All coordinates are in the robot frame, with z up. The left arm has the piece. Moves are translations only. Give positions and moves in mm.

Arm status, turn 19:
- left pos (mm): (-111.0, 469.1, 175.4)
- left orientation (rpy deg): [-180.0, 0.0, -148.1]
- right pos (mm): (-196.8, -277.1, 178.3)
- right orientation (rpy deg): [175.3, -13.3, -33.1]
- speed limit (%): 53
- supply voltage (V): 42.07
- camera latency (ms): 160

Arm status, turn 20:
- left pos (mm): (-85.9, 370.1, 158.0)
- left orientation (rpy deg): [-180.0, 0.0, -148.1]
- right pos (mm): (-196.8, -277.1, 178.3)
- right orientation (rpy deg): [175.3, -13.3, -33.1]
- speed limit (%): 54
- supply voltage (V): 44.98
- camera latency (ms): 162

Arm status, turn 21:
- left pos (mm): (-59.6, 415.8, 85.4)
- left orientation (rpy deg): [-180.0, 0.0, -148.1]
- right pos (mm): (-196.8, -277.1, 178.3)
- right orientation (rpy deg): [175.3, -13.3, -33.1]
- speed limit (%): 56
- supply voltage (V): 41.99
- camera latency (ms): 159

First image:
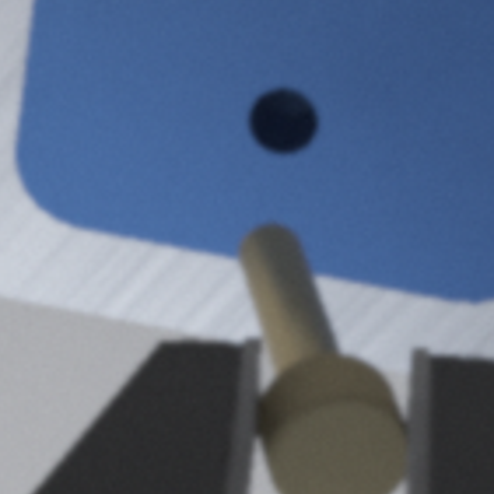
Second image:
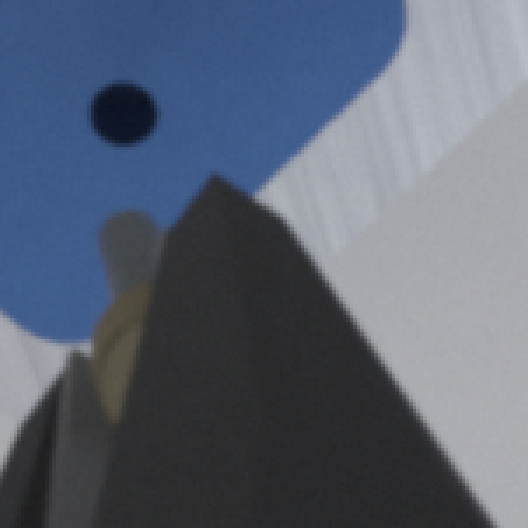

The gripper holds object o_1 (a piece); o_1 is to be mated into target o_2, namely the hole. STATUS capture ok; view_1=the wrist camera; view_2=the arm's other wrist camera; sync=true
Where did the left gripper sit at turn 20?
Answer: (-85.9, 370.1, 158.0)

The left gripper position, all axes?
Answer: (-59.6, 415.8, 85.4)

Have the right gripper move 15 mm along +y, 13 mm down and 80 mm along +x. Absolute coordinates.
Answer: (-116.8, -262.1, 165.3)
